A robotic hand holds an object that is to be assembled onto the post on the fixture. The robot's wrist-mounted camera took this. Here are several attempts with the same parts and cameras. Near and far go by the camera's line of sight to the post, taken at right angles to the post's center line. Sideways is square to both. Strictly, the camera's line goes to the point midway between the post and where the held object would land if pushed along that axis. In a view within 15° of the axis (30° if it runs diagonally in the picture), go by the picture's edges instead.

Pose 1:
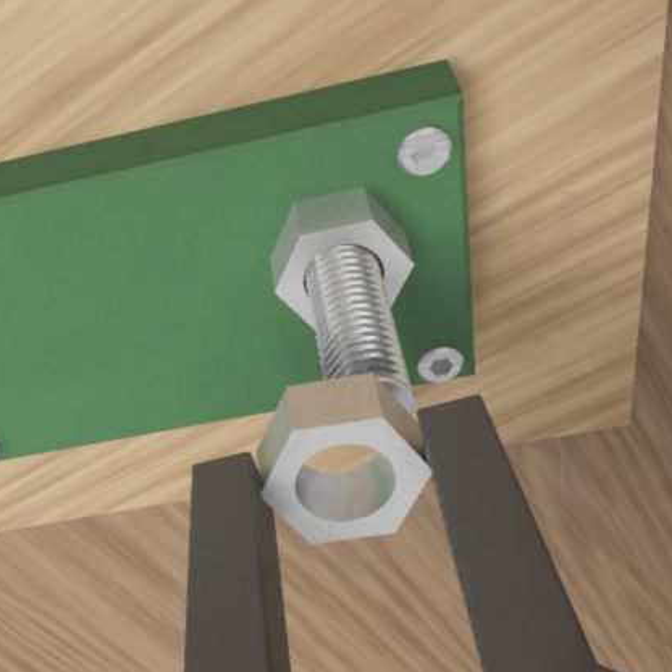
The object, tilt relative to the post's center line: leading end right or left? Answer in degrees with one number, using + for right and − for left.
0
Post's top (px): (372, 410)
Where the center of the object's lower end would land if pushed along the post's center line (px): (333, 413)
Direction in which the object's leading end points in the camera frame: [0.04, -0.62, 0.78]

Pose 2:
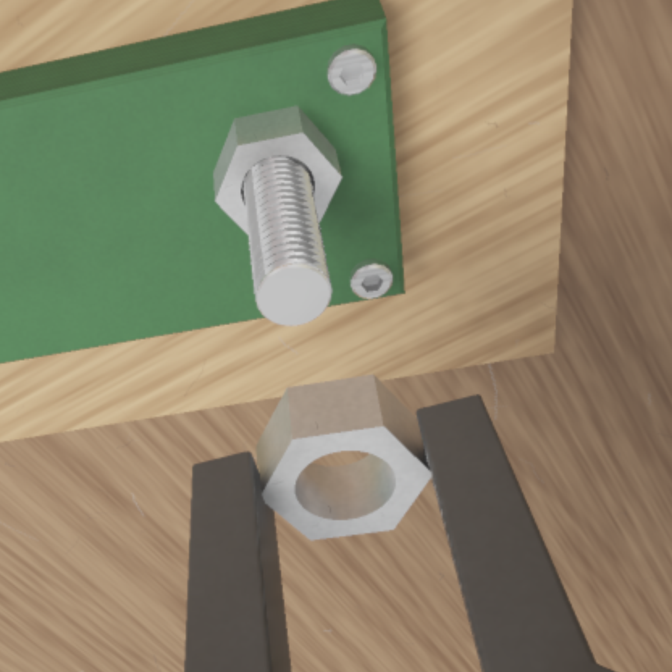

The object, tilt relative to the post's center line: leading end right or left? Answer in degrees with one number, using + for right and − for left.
1

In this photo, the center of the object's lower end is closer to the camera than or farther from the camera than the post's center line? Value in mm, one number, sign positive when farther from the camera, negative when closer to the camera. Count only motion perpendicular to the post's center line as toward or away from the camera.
2.0
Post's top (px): (293, 297)
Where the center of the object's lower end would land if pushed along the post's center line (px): (315, 305)
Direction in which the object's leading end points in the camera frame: [0.02, -0.71, 0.71]

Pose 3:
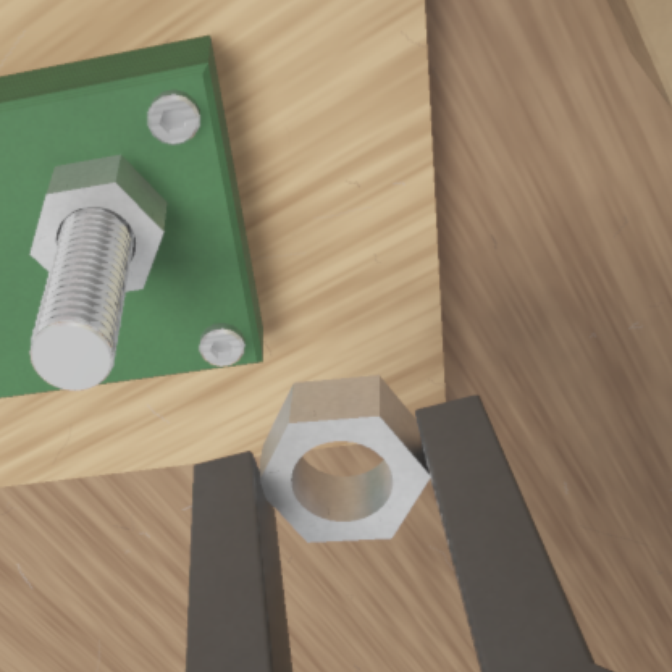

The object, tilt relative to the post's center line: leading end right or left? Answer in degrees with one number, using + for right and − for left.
6

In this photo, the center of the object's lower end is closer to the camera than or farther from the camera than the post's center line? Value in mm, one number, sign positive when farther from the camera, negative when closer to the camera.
5.4
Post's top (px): (71, 358)
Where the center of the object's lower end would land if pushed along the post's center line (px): (340, 408)
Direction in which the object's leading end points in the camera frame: [0.17, -0.58, 0.79]

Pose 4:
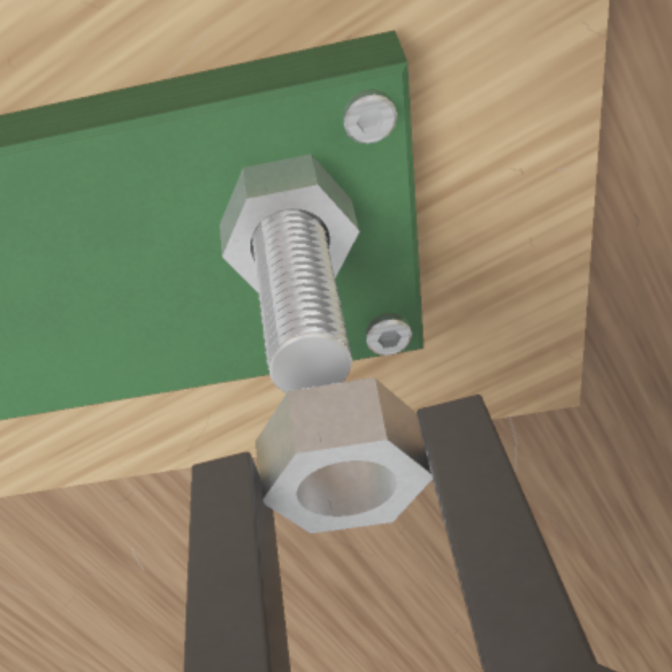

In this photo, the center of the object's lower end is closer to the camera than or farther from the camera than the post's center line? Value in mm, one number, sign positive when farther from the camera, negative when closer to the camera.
2.1
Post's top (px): (310, 368)
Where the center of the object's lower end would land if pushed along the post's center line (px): (327, 378)
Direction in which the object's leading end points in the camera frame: [-0.03, -0.82, 0.57]

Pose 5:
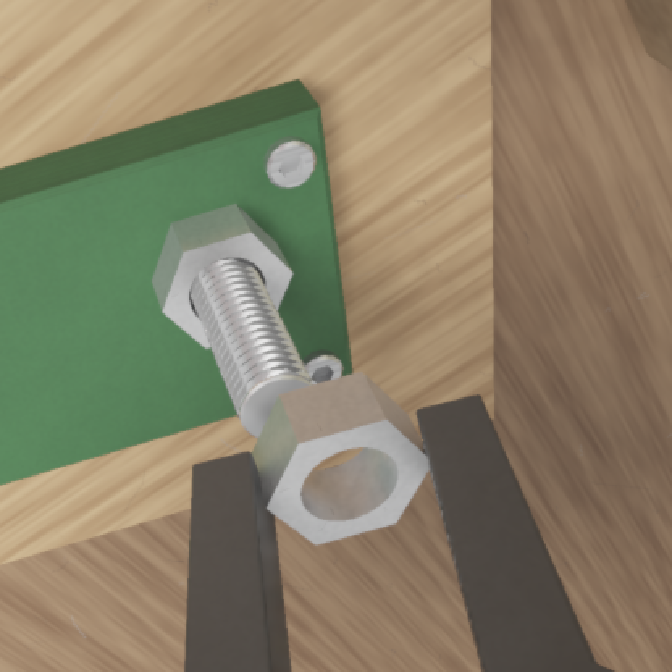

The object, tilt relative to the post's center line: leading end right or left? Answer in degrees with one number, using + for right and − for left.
2
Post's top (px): (280, 410)
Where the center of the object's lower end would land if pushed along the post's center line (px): (310, 399)
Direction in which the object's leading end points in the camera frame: [-0.16, -0.67, 0.73]

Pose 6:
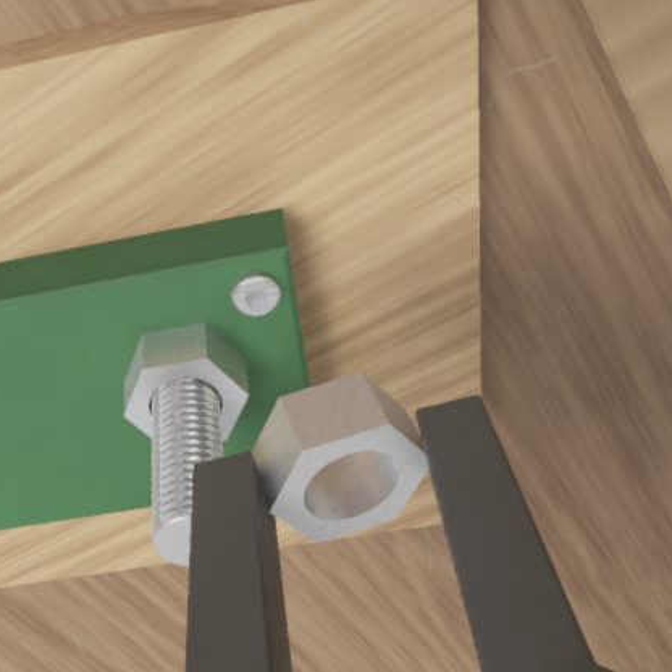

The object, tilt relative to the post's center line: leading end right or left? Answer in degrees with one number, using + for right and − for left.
-12

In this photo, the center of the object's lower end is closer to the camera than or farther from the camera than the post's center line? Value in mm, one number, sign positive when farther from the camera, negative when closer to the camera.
-18.9
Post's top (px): (190, 543)
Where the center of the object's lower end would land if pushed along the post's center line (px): (324, 420)
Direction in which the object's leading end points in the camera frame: [-0.21, -0.71, 0.67]
